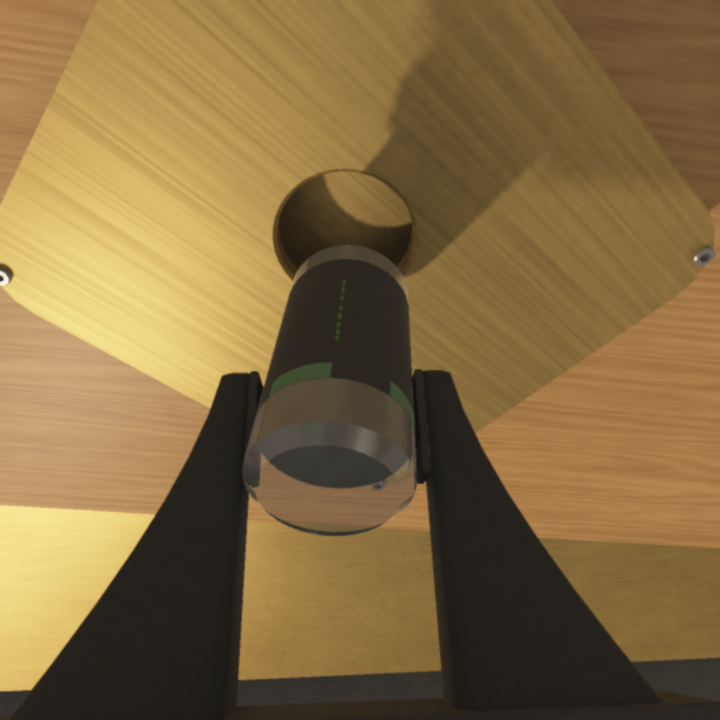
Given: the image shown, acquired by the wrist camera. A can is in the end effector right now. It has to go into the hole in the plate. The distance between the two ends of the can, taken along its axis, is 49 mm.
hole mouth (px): [345, 241]
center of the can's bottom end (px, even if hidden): [350, 292]
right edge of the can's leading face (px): [397, 294]
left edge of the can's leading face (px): [303, 290]
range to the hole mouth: 11.1 cm
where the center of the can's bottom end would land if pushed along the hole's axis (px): [350, 270]
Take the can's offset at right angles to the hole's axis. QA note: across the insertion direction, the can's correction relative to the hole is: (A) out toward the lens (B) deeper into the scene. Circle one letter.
A
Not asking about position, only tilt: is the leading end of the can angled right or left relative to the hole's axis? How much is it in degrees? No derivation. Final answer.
right, 3.2 degrees
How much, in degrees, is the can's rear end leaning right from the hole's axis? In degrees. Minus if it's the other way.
-3.2
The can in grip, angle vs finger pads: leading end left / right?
right
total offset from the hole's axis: 7 mm
